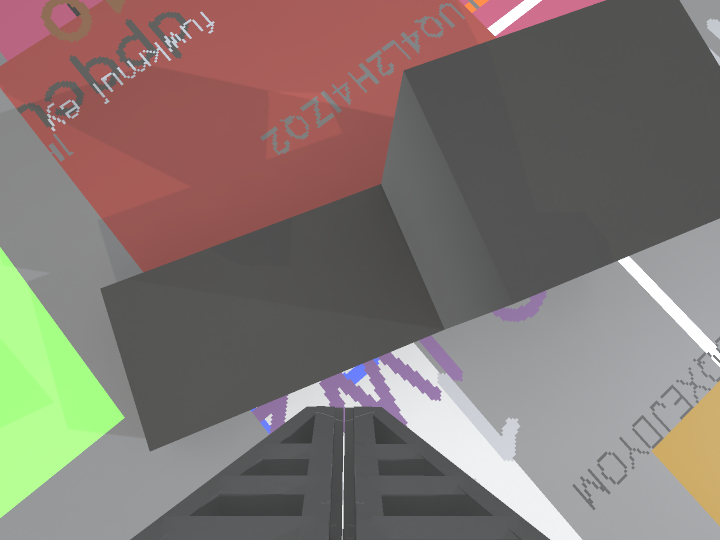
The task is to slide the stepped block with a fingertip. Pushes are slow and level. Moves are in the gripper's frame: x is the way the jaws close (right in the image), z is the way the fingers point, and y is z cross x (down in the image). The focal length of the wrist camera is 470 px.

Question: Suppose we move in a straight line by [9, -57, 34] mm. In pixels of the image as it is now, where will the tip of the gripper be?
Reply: [395, 68]

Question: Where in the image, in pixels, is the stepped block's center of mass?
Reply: [451, 230]

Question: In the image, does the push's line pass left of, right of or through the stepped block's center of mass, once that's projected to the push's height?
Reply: Left of it

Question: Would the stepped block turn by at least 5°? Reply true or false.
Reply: true

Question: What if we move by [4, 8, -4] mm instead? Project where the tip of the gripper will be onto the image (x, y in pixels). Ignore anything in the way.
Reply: [371, 504]

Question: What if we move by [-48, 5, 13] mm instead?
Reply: [82, 419]

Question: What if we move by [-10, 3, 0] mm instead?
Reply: [278, 458]

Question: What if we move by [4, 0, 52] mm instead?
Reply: [360, 309]

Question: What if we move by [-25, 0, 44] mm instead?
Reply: [242, 322]
